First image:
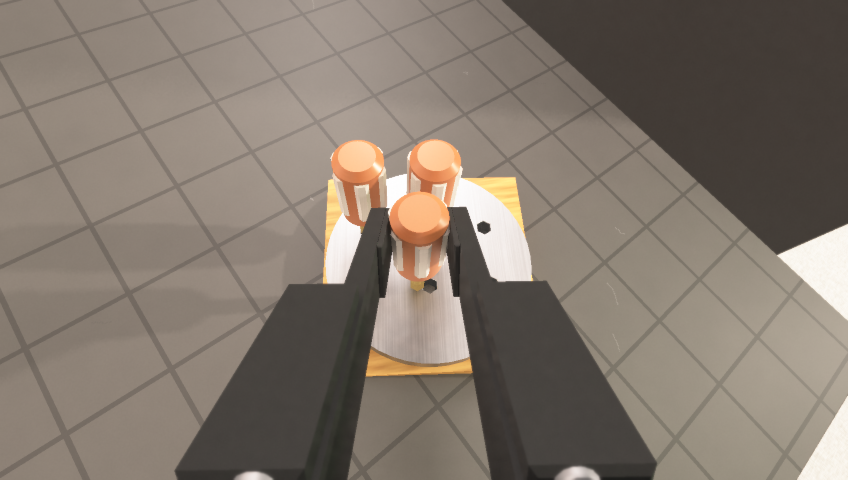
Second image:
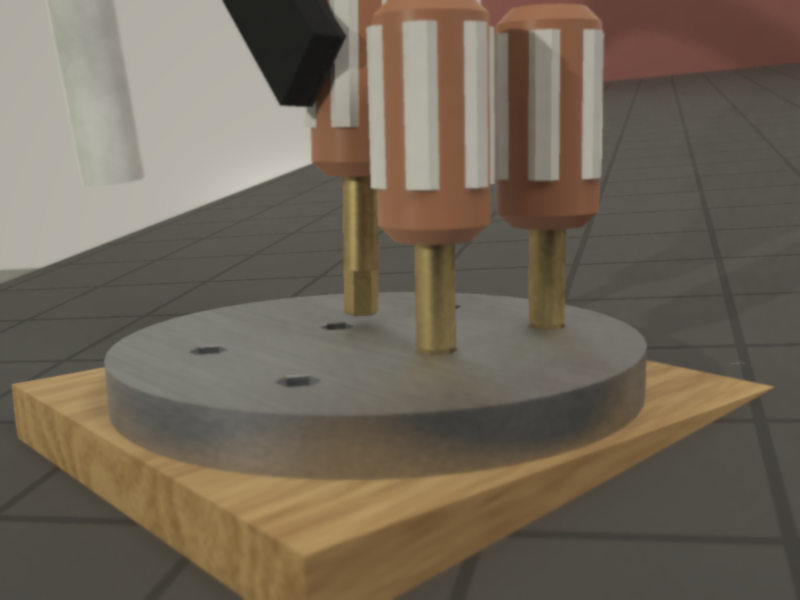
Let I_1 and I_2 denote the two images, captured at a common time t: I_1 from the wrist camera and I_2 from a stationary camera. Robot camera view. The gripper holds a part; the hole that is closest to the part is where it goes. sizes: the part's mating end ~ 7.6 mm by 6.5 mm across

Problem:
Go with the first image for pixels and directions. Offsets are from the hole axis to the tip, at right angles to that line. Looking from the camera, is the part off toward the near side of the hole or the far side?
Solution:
Near side
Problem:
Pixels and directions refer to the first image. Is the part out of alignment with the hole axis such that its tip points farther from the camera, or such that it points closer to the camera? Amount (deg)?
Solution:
0 degrees
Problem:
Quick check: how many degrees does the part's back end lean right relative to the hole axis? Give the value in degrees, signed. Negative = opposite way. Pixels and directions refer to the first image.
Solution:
-2
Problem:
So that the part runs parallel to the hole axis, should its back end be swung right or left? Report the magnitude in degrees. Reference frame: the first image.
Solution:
right, 2 degrees
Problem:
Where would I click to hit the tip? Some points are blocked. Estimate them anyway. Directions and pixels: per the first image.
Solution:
[417, 284]
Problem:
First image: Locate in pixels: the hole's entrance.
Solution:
[429, 285]
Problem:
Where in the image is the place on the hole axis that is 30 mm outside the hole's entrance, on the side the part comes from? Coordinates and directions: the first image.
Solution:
[434, 262]
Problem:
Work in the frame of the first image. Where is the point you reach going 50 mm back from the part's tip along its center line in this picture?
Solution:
[418, 241]
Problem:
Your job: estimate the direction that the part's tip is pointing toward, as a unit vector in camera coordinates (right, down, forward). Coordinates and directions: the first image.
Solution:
[-0.03, 0.43, 0.90]
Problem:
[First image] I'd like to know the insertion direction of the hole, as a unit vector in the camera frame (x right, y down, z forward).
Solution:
[-0.05, 0.43, 0.90]
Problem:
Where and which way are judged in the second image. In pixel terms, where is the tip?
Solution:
[361, 313]
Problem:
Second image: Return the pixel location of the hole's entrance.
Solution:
[337, 326]
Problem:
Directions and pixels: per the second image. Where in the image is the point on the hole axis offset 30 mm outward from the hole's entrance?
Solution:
[332, 185]
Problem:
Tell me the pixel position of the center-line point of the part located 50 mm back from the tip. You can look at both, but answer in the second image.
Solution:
[359, 79]
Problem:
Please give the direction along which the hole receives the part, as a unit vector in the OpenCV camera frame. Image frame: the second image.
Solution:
[0.02, 0.98, 0.19]
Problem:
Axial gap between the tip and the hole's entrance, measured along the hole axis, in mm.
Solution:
1.8 mm
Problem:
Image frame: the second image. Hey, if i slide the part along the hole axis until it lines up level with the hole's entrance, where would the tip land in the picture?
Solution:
[361, 321]
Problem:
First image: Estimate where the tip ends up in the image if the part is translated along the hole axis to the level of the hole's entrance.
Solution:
[417, 285]
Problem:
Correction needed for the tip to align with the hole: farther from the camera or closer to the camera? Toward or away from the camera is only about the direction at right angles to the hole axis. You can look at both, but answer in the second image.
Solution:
closer
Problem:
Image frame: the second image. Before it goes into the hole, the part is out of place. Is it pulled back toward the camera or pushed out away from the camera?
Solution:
Pushed out
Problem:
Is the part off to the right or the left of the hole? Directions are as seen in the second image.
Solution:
It's off to the right.
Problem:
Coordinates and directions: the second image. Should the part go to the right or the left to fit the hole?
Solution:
It should go to the left.
